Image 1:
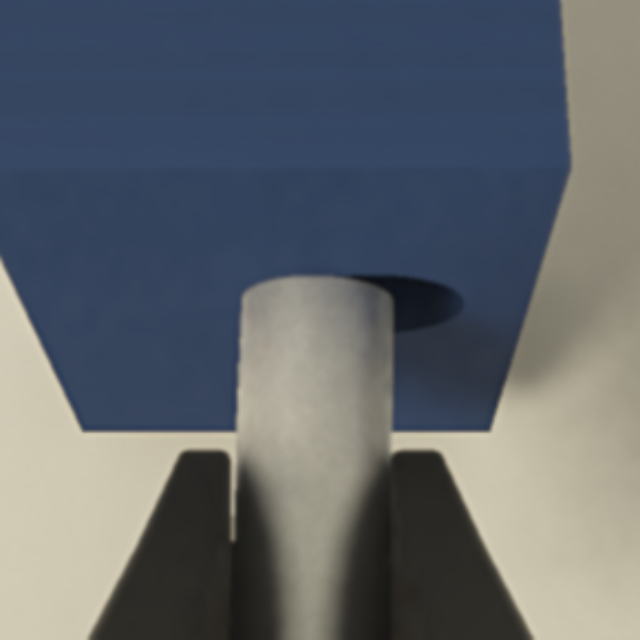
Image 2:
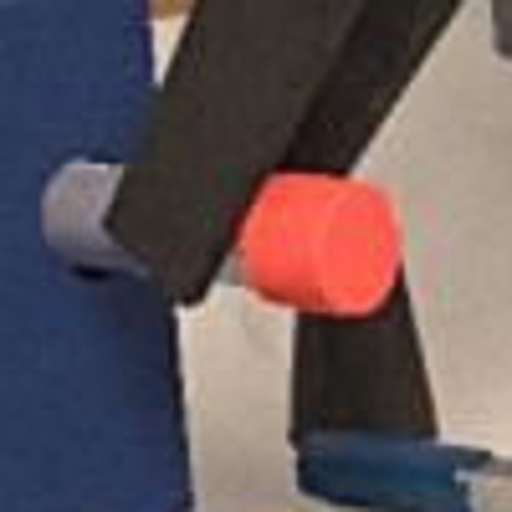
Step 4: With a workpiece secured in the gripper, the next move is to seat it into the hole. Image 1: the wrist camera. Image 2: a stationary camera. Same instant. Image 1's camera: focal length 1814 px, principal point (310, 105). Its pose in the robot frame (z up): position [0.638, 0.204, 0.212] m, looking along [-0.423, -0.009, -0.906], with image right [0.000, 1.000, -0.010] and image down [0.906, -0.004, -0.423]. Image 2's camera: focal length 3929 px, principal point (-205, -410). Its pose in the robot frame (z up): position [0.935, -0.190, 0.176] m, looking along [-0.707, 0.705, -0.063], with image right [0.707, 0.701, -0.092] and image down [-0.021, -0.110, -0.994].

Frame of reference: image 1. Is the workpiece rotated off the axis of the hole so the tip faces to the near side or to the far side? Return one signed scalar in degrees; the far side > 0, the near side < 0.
0
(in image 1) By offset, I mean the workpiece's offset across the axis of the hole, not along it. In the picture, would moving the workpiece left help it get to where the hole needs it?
No
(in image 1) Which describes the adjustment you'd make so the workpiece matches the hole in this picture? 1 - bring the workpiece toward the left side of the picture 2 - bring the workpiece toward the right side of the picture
2
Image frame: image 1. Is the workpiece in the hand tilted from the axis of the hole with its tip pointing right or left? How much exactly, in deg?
right, 1°
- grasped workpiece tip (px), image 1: (317, 301)
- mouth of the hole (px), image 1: (371, 305)
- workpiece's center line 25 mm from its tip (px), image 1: (310, 581)
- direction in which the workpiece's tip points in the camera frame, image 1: [0.03, -0.91, 0.42]
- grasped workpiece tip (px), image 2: (76, 212)
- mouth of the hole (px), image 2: (99, 219)
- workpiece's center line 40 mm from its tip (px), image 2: (307, 242)
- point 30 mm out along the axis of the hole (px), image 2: (274, 240)
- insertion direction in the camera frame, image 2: [-0.71, 0.02, 0.71]
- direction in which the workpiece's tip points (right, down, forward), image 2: [-0.69, 0.02, 0.72]
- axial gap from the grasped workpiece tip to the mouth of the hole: 0 mm
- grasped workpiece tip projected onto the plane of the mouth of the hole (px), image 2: (74, 212)
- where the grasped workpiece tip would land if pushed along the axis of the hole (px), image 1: (317, 298)
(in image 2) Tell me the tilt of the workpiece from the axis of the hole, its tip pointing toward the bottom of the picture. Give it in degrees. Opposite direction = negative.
0
